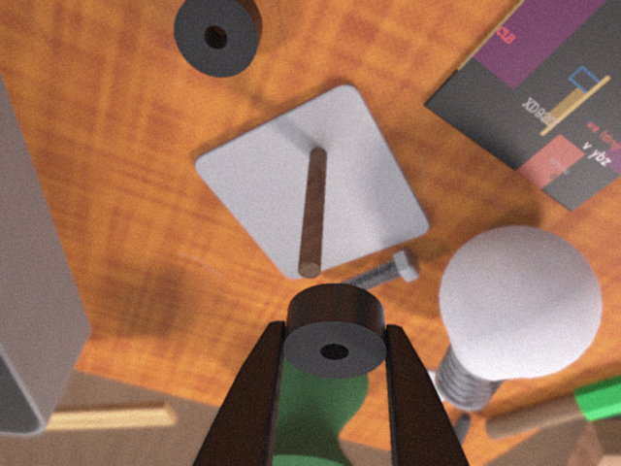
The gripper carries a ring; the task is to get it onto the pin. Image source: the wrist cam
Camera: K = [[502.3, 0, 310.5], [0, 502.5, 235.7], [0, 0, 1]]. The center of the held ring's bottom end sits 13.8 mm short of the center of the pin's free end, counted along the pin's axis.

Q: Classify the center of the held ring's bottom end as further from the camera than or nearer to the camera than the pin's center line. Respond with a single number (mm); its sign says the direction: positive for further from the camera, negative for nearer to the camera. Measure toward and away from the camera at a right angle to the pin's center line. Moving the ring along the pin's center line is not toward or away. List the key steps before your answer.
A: Leading end at [335, 313], pin at [309, 270]
Gap along the axis ≈ 13.8 mm
Pushed straight on, it lands at [336, 272]
Its miss has a component of 0.5 px further from the camera
Scale that way ≈ 2.62 px/mm
Offset = 0.5 / 2.62 = 0.2 mm
Answer: 0.2

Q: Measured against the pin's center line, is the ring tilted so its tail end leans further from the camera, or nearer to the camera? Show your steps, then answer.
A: Leading end at [335, 313]
10 mm back along its center line: [334, 348]
If it were straight, that would be at [334, 347]
The difference has a component of 1.0 px further from the camera
At about 2.58 px/mm, that's 1.0 / 2.58 = 0.4 mm
Its tail end leans asin(0.4 / 10) = 2° that way, so its leading end points nearer to the camera
Answer: Further

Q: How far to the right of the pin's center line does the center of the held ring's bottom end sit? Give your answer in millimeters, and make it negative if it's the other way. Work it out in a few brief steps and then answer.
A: Leading end at [335, 313], pin at [309, 270]
Gap along the axis ≈ 13.8 mm
Pushed straight on, it lands at [336, 272]
Its miss has a component of 27.2 px to the right
Scale that way ≈ 3.78 px/mm
Offset = 27.2 / 3.78 = 7.2 mm
Answer: 7.2

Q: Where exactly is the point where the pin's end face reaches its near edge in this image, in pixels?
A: [309, 262]

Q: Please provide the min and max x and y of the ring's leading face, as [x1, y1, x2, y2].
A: [287, 281, 384, 340]

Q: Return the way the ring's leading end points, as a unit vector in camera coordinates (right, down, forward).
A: [0.06, -0.70, 0.71]

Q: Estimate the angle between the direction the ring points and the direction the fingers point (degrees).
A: 2°

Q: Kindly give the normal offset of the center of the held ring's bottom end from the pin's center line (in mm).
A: 7.2 mm
